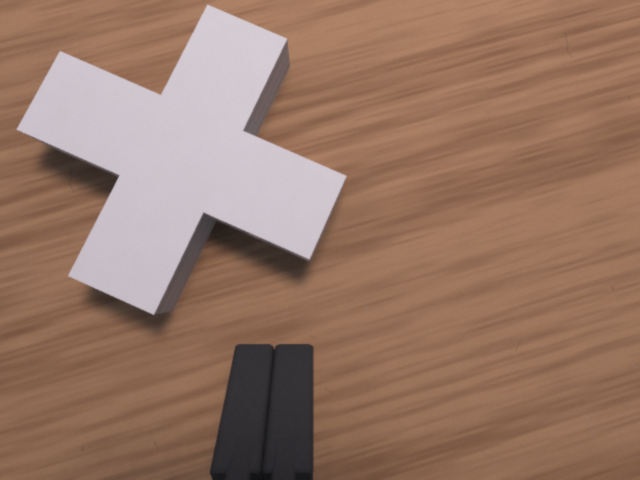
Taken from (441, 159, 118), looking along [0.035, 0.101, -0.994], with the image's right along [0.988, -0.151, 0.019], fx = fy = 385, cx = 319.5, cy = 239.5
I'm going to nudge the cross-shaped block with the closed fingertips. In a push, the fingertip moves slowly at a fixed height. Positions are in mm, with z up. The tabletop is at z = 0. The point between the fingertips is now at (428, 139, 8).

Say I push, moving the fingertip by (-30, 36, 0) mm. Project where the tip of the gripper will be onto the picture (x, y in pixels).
(151, 247)

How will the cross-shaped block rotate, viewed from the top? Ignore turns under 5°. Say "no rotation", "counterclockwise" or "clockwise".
clockwise

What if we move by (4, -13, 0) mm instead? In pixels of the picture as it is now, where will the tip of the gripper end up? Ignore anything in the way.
(295, 404)
